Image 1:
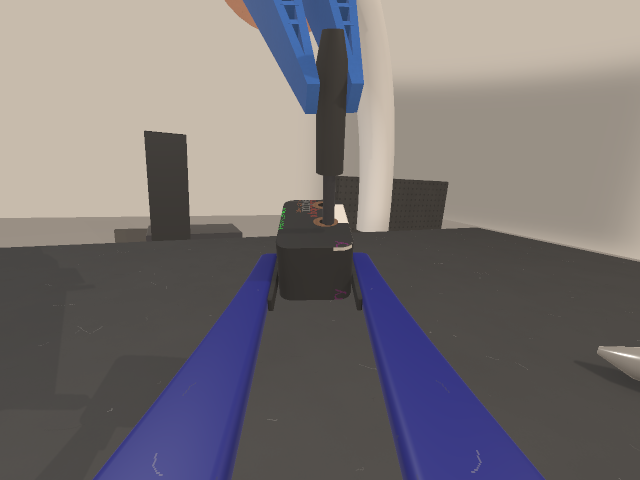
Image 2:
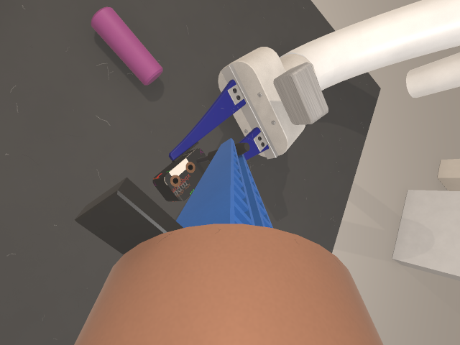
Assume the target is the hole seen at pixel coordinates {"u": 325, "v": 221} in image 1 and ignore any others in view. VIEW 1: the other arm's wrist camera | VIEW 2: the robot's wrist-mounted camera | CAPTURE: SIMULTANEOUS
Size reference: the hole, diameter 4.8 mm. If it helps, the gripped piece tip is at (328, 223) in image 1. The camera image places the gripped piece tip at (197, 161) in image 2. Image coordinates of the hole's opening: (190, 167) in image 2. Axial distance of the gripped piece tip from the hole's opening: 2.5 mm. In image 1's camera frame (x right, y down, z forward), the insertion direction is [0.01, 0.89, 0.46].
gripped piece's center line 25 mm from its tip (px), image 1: (330, 149)
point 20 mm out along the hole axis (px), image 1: (326, 167)
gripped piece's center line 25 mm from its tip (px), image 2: (217, 155)
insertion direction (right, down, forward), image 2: [-0.68, 0.11, 0.72]
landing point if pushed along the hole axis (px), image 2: (196, 161)
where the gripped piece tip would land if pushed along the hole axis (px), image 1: (328, 230)
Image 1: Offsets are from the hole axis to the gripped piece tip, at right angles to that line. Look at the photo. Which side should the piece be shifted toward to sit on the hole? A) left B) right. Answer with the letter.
A
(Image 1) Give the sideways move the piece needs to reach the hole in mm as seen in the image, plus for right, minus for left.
-1.0 mm
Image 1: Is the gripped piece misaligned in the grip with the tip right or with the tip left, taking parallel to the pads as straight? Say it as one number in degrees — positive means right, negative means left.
0
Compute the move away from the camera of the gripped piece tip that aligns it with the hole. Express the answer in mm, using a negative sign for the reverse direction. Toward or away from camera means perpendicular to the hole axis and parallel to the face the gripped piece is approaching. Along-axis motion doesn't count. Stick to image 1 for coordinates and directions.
7.8
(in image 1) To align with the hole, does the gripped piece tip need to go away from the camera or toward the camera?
away
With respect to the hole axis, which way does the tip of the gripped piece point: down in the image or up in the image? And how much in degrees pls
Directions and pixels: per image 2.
1 degree down
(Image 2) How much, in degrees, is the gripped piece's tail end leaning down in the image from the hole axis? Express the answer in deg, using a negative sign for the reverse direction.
-1
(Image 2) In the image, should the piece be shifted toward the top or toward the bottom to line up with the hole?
Toward the bottom
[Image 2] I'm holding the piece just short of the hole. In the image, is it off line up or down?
up
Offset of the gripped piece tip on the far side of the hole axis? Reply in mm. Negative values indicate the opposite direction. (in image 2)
7.0
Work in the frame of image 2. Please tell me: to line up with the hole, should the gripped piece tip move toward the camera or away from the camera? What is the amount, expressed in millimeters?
7.0 mm toward
